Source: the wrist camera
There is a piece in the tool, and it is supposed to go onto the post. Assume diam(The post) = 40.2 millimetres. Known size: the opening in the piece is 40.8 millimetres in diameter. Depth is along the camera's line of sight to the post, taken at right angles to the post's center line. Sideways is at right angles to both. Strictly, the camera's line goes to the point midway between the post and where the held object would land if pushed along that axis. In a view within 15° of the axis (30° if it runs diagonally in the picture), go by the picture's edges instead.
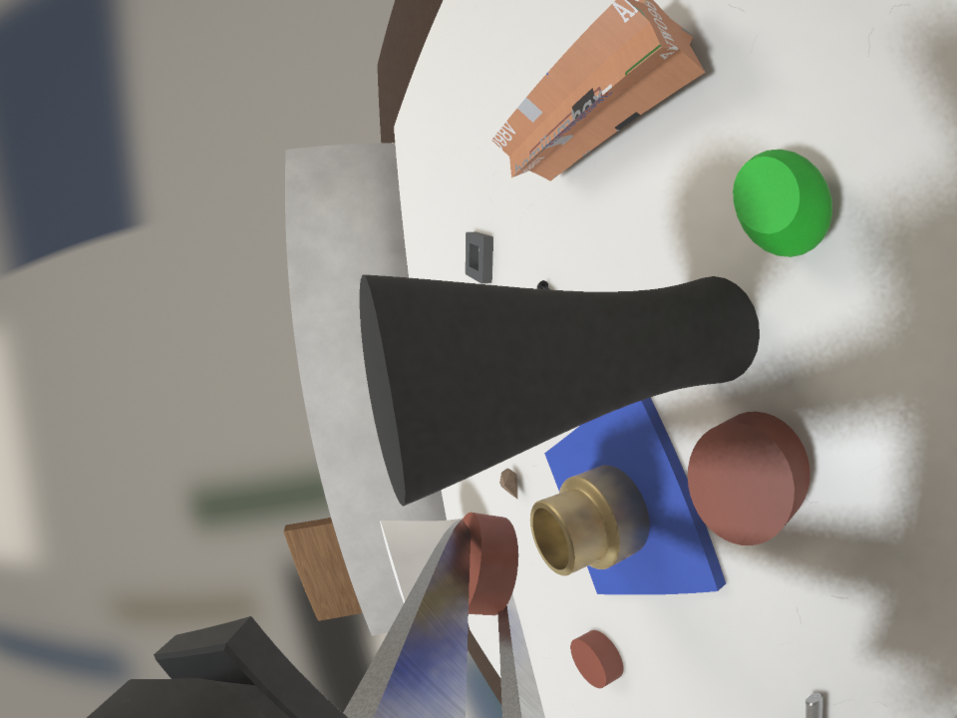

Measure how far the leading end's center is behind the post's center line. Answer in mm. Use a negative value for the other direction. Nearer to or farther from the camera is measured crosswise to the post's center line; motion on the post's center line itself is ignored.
-5.2
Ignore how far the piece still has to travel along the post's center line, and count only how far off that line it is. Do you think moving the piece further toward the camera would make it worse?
Yes
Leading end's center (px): (496, 566)
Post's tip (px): (549, 539)
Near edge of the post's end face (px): (566, 532)
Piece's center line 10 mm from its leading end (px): (475, 564)
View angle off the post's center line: 65.6 degrees
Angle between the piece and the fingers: 77.0 degrees
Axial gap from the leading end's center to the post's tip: 30.6 mm
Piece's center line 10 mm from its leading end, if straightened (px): (475, 573)
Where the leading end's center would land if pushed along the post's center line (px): (556, 543)
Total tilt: 24.9 degrees
